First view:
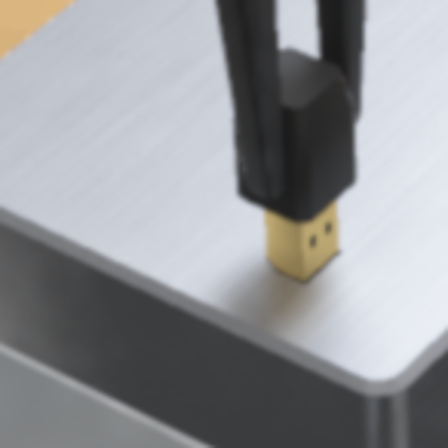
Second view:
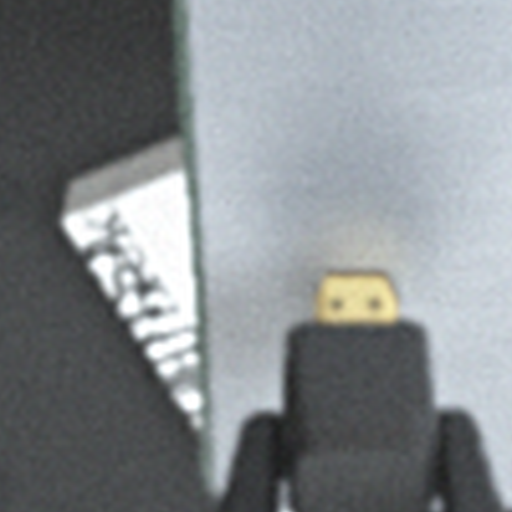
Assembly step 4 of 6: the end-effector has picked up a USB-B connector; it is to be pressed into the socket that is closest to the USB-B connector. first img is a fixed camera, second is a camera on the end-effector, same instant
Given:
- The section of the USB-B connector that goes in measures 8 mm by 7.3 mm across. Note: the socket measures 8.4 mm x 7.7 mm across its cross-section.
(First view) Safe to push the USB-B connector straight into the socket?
Yes. It's lined up and straight, so guide it straight in.
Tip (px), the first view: [300, 256]
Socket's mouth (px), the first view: [301, 257]
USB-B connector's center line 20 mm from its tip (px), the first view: [294, 141]
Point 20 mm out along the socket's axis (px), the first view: [295, 142]
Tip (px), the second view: [355, 307]
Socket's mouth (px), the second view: [357, 306]
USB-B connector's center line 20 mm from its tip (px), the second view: [358, 425]
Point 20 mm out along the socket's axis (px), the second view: [359, 424]
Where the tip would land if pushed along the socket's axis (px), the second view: [355, 306]
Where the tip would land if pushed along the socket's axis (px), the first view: [300, 257]
